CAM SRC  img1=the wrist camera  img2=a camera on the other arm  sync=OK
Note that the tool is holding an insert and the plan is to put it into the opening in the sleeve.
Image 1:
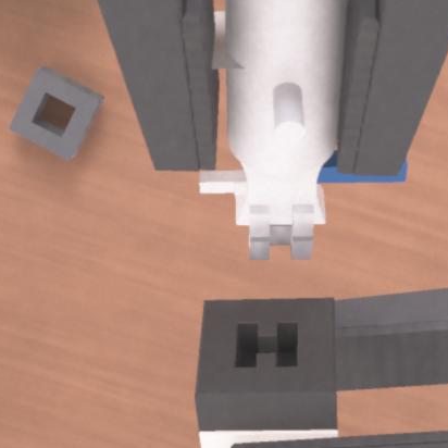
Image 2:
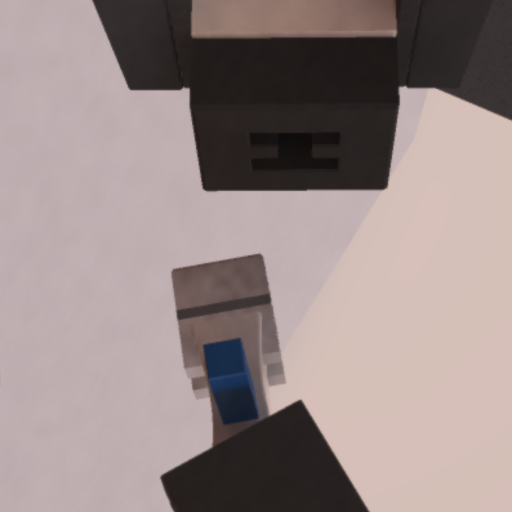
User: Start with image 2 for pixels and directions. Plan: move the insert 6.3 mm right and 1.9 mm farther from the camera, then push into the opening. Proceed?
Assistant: No. Tilt the insert's rear end 9 deg left and 4 deg farther from the camera, pivoting on its tip. Twist it 3 deg clockwise, as seen from its rear end. Then make that move, and push it straight in.

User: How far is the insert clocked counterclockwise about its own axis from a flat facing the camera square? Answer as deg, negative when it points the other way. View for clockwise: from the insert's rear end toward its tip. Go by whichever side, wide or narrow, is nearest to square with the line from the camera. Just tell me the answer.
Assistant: 3

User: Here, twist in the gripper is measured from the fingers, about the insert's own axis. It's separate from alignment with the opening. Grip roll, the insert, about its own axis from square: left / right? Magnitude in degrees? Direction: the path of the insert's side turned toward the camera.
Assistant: Left, 3 deg
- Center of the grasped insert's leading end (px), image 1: (279, 237)
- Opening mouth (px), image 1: (267, 343)
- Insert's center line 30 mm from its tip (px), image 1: (284, 54)
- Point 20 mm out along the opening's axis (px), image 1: (257, 224)
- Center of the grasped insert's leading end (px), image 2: (221, 278)
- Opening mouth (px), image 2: (294, 152)
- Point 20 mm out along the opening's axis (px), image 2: (296, 370)
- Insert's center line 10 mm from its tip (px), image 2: (239, 390)
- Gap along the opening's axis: 12.6 mm
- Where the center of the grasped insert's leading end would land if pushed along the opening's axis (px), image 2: (223, 143)
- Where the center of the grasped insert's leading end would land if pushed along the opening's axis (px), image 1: (283, 309)
